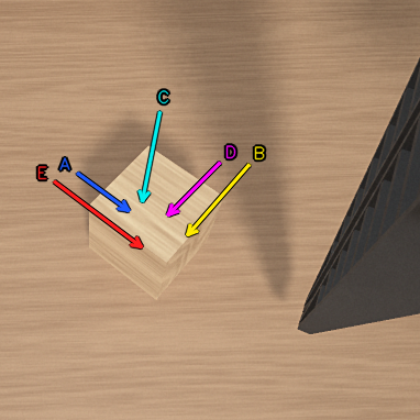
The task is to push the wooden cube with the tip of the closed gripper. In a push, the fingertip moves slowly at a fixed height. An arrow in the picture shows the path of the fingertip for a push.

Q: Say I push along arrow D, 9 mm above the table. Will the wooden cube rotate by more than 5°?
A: No.
